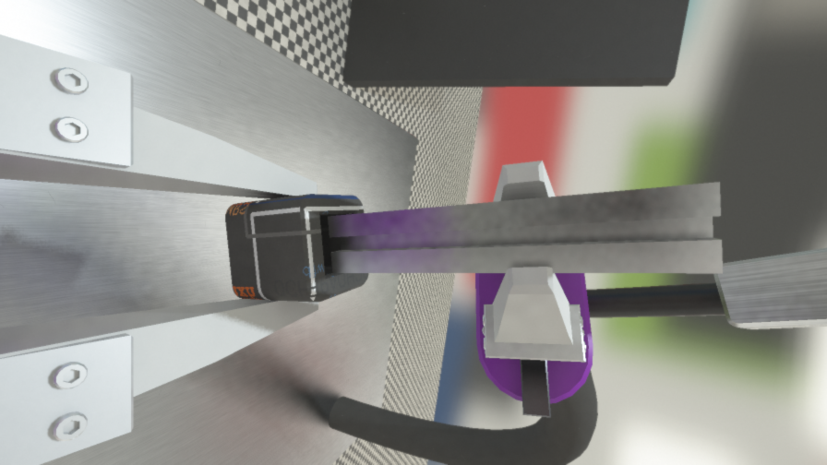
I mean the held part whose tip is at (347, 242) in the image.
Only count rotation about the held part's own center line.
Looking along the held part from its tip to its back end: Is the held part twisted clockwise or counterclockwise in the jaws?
clockwise

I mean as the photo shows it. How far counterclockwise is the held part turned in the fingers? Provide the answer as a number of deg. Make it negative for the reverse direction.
22

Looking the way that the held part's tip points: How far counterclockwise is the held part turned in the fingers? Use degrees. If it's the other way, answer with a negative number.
22

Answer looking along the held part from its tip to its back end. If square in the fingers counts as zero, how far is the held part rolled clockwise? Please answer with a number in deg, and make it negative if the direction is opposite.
22
